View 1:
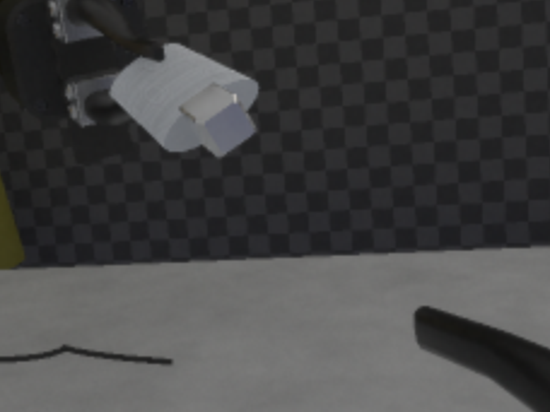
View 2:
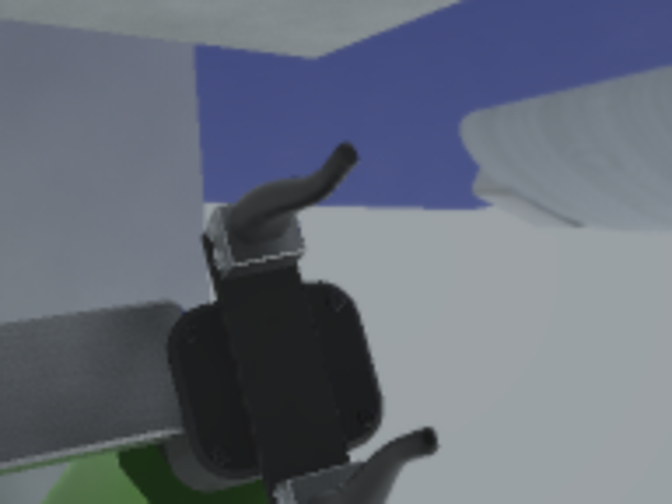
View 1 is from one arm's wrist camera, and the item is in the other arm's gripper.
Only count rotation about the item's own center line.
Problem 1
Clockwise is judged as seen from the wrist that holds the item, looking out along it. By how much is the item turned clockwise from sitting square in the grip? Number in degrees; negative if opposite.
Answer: 24
